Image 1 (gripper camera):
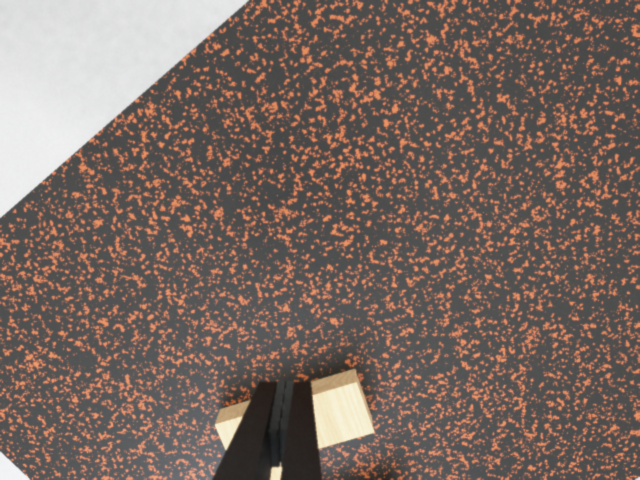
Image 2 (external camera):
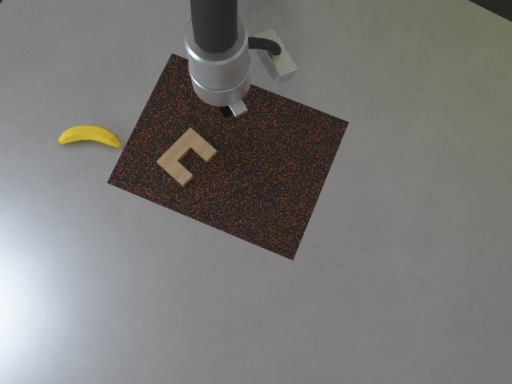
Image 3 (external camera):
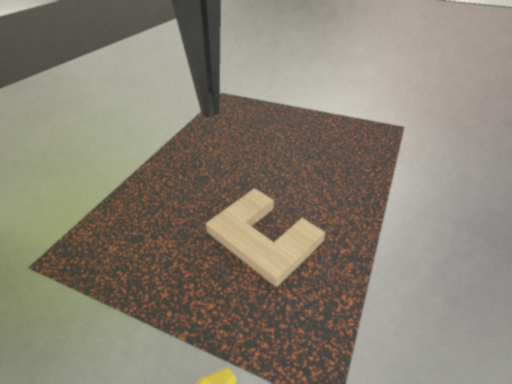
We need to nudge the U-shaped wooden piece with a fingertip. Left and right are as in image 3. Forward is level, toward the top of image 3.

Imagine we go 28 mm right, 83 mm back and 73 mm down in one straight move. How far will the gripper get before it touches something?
About 107 mm
